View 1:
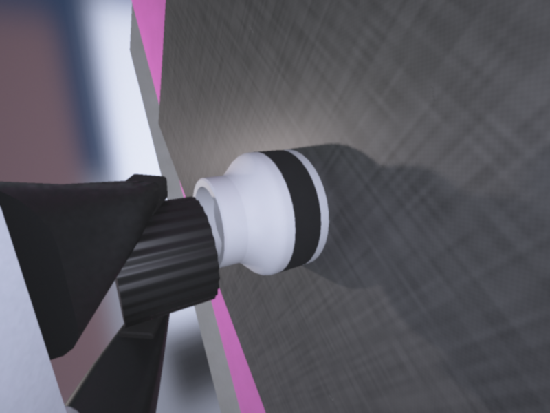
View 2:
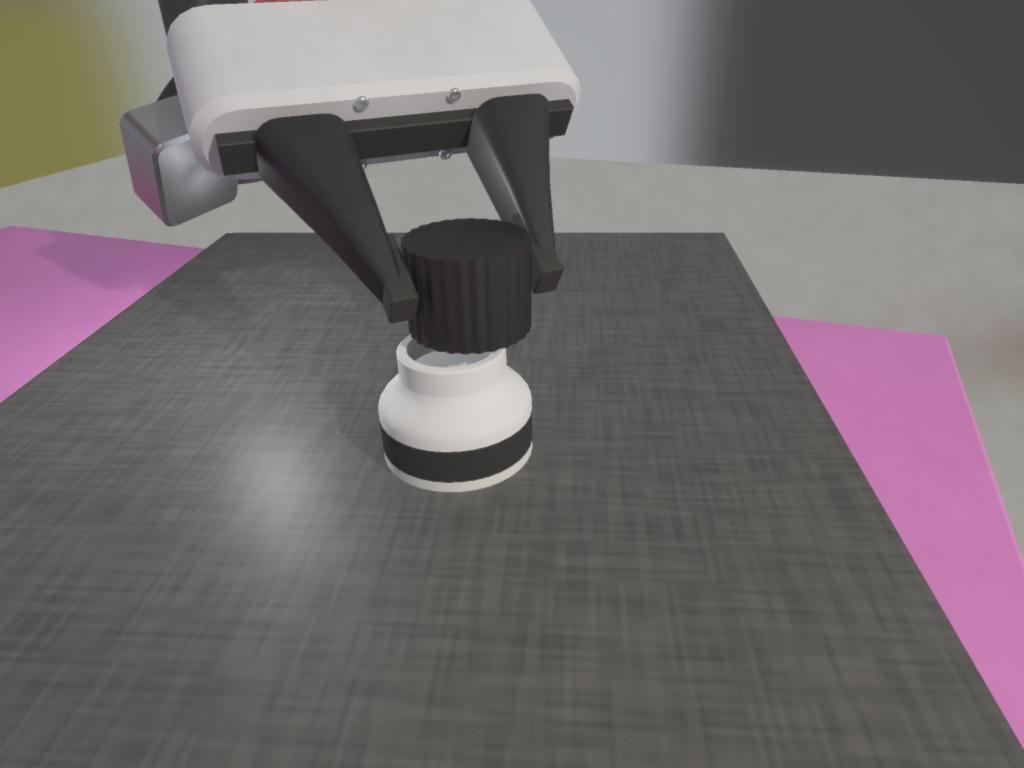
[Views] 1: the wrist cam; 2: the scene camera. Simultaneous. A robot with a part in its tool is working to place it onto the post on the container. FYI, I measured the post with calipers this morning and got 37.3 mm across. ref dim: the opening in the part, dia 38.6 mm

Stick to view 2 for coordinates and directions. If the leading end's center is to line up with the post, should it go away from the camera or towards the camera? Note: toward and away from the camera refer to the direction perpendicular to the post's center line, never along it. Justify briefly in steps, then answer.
View 2: leading end at (470, 325), post at (451, 345)
View 1: leading end at (200, 247), post at (207, 223)
Let g be the gap along the axis, d the offset away from view 2's camera, and s the offset to the right in view 2
s ≈ 7.0 mm
In view 2 it looks 6.4 mm out along the axis: 0.89 g + 0.45 d - 0.01 s = 6.4
In view 1 it looks 9.1 mm across the axis (down is positive): 0.76 d + 0.65 s = 9.1
Solving: g = 4.2 mm, d = 6.0 mm
So: Towards
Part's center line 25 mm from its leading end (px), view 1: (133, 263)
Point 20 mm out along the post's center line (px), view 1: (155, 233)
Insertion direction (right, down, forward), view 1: [0.85, -0.16, 0.51]
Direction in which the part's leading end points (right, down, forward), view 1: [0.85, -0.16, 0.50]
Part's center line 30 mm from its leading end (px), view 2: (466, 242)
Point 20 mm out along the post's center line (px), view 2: (447, 291)
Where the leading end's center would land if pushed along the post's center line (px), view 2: (471, 336)
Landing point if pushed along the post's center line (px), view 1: (210, 245)
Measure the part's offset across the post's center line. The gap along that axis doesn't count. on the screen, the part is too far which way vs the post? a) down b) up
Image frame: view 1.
a
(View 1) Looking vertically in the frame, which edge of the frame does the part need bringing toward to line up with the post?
The top edge
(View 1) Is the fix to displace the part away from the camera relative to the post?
No
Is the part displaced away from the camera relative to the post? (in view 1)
Yes
